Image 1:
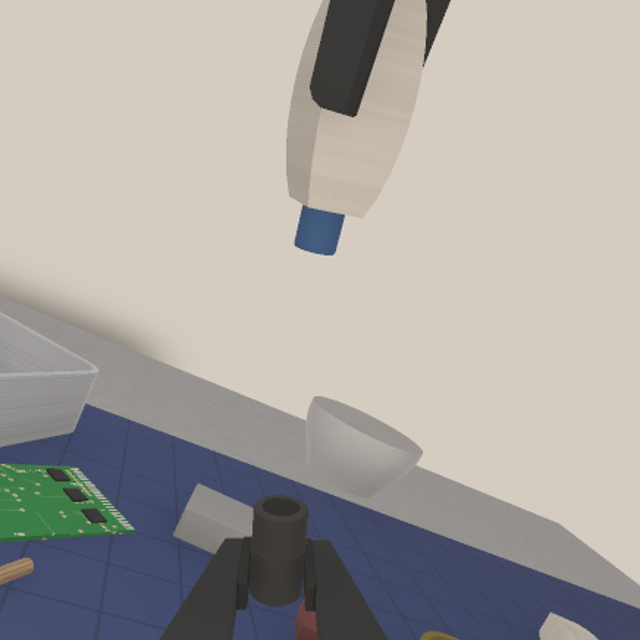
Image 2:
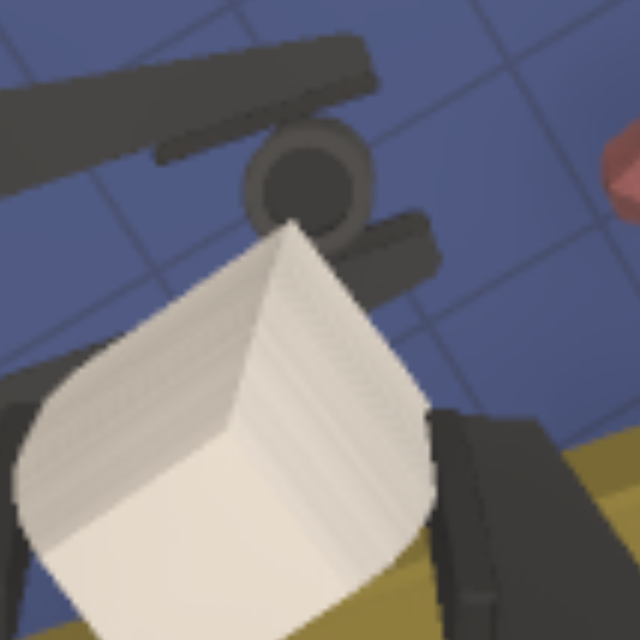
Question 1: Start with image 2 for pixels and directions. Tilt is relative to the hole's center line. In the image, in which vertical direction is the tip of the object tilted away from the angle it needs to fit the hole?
Up
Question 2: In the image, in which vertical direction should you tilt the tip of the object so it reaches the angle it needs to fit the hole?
Down
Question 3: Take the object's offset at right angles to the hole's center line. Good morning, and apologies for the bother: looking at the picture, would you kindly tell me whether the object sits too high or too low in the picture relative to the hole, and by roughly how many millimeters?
Too low, by 3.5 mm
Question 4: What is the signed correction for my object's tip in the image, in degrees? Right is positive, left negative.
-3°
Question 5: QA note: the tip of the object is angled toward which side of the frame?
Right
